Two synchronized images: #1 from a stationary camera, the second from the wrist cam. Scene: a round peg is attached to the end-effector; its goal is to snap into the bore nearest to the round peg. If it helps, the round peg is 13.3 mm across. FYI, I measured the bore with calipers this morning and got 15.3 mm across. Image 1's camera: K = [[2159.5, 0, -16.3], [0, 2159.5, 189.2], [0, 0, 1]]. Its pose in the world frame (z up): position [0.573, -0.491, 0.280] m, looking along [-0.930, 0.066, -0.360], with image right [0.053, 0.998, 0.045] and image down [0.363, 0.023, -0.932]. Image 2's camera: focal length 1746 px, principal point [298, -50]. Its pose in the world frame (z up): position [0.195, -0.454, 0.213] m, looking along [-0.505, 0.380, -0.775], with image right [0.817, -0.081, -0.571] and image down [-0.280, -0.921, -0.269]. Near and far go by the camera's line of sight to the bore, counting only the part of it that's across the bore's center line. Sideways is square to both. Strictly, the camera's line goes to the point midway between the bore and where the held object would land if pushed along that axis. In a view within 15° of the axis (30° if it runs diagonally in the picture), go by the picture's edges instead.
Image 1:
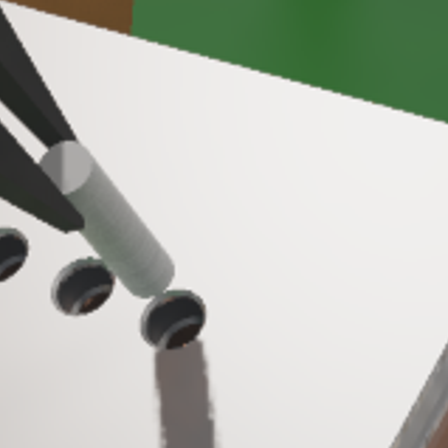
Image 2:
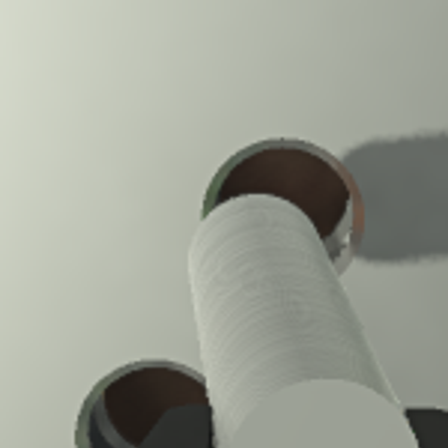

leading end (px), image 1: [148, 273]
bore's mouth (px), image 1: [172, 319]
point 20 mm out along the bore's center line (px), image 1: [146, 277]
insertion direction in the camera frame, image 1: [0.38, 0.54, 0.75]
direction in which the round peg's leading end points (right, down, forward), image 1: [0.39, 0.45, 0.80]
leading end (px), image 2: [255, 261]
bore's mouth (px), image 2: [283, 218]
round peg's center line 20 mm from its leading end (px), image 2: [273, 319]
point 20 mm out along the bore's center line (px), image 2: [279, 265]
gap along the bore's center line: 0.018 m
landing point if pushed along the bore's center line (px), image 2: [261, 219]
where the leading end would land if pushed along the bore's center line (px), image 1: [172, 311]
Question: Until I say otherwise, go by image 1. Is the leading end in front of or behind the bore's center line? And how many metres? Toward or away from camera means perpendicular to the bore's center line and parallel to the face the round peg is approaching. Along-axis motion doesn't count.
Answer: 0.002 m behind
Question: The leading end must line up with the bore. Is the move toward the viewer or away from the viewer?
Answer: toward
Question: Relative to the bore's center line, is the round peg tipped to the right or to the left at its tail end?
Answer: left
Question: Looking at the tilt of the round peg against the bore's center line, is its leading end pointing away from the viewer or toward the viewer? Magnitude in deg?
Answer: 5.5° away
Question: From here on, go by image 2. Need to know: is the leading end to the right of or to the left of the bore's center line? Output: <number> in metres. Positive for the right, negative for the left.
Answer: -0.002
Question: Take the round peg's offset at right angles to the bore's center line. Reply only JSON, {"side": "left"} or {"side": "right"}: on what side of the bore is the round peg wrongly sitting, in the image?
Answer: {"side": "left"}
